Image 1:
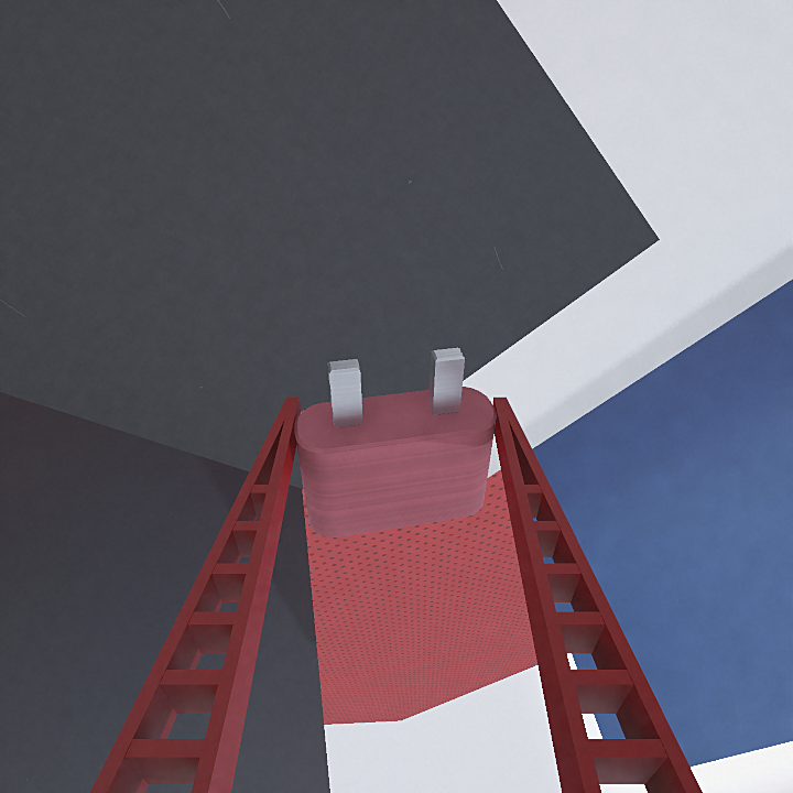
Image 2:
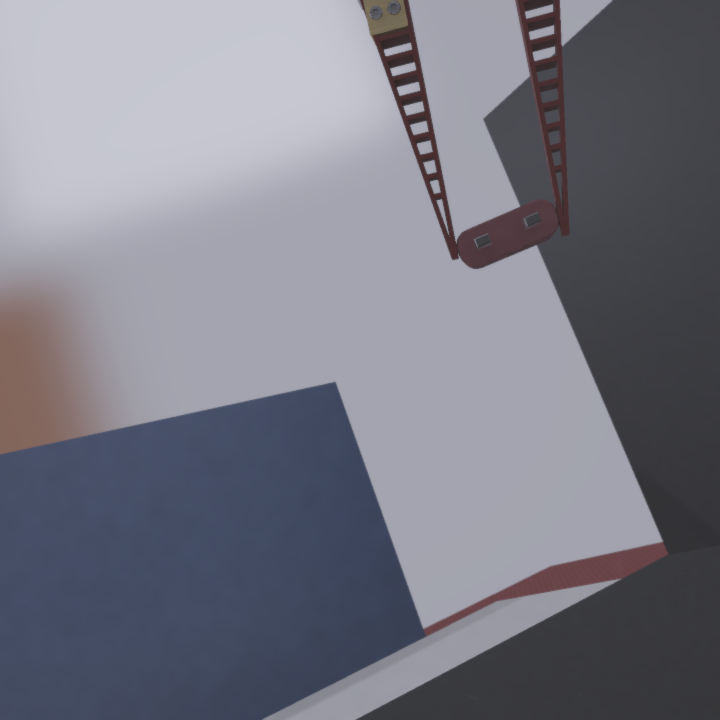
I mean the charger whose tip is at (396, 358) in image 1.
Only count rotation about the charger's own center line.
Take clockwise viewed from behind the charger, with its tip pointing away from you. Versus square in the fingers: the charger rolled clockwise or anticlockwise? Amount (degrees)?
11° clockwise
